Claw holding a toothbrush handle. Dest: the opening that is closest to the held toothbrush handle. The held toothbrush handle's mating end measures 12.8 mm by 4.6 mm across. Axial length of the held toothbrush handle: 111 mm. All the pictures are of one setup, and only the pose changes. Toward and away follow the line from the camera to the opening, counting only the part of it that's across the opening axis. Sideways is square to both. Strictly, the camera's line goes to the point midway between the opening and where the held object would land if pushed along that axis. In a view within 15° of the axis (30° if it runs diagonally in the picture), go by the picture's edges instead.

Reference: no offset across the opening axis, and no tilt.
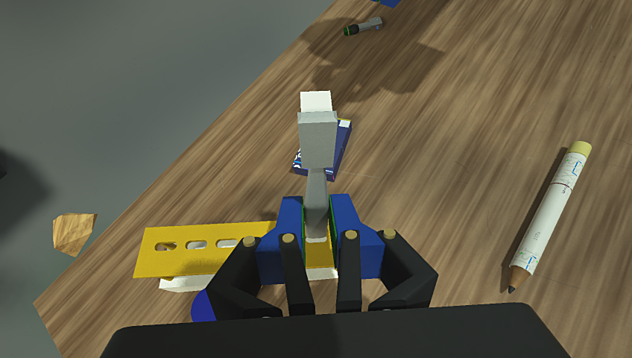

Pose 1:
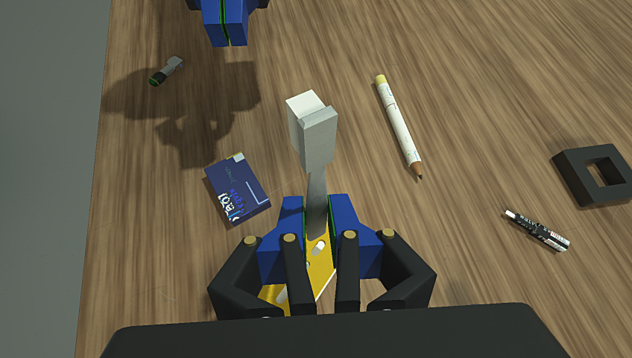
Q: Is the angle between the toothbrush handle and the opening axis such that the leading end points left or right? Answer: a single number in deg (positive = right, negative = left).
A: 5
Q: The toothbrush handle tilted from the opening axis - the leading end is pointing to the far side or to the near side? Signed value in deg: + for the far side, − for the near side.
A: 7
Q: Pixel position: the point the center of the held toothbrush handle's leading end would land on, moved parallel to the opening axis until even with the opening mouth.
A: x=311, y=249

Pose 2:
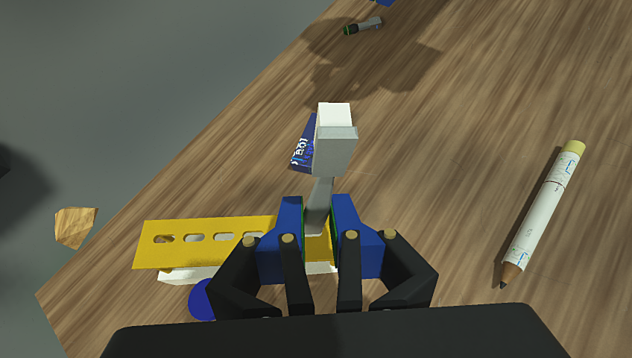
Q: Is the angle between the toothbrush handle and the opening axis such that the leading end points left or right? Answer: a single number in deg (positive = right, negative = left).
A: -4
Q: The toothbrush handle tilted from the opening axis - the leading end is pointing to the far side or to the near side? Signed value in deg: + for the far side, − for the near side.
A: 4
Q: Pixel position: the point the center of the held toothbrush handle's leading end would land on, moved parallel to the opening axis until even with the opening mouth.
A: x=311, y=234

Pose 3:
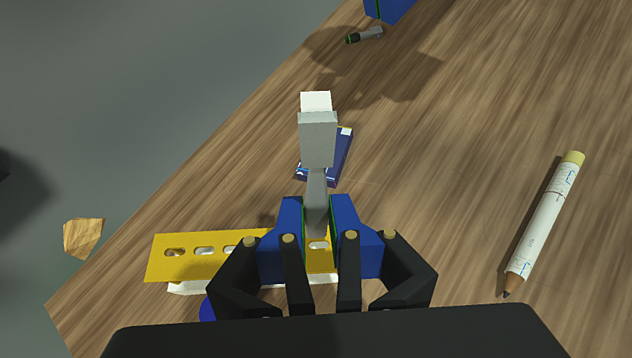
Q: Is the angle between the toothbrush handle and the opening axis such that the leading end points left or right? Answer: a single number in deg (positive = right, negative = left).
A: 0
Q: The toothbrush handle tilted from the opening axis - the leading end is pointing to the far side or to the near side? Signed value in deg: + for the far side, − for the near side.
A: 0
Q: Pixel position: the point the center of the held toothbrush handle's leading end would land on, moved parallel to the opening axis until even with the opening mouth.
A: x=316, y=242

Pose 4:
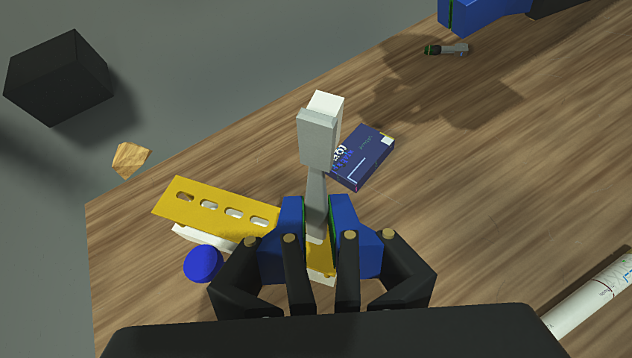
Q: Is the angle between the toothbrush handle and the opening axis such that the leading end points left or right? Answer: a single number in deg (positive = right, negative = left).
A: 0
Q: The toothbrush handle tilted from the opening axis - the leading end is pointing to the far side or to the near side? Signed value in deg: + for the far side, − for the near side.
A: 0
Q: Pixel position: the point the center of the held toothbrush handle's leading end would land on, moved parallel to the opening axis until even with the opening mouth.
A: x=316, y=239

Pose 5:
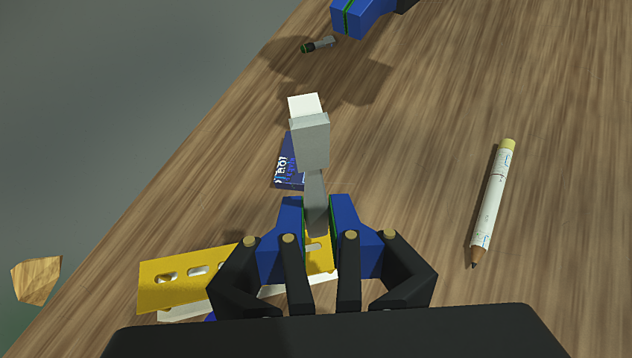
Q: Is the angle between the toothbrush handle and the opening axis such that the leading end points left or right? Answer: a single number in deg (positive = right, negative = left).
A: 7
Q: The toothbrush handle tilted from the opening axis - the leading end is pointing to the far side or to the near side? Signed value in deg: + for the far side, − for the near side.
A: 5
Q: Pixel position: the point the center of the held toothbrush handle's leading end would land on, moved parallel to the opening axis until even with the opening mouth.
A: x=314, y=246

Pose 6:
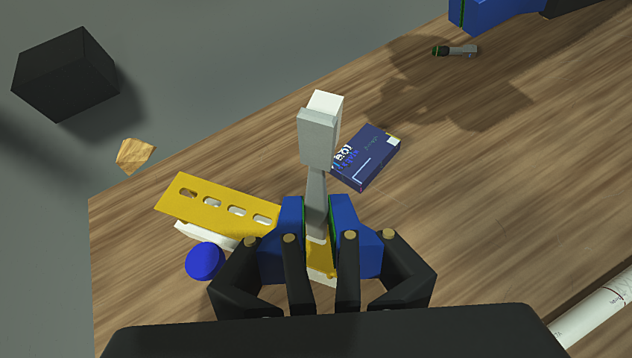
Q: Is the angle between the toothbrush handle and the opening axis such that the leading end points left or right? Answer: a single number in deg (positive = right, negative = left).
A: 0
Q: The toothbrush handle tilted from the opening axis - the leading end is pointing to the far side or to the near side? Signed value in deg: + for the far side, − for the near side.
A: 0
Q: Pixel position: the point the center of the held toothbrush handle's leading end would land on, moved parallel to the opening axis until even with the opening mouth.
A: x=316, y=238

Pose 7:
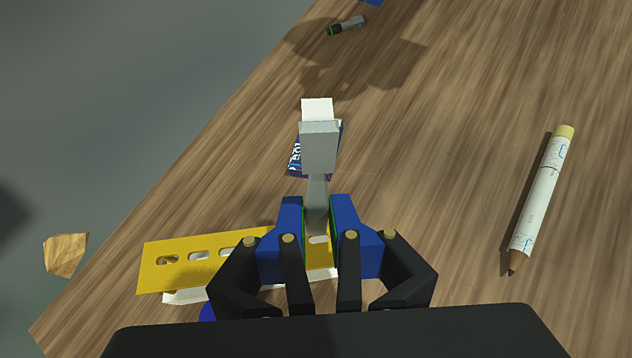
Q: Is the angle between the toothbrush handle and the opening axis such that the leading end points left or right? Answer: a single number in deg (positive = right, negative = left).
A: 0
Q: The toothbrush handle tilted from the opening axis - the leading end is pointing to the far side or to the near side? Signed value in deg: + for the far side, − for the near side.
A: 3
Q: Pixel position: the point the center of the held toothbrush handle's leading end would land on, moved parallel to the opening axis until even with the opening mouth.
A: x=315, y=235
